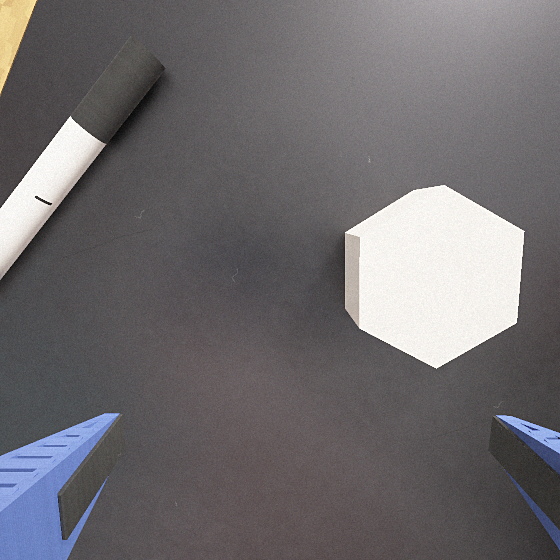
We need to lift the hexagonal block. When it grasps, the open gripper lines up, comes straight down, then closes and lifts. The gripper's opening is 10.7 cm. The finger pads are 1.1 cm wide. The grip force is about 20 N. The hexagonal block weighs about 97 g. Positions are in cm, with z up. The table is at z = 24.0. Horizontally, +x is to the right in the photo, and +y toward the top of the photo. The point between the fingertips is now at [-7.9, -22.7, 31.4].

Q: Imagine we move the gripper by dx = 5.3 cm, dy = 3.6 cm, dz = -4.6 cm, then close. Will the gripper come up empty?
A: No.
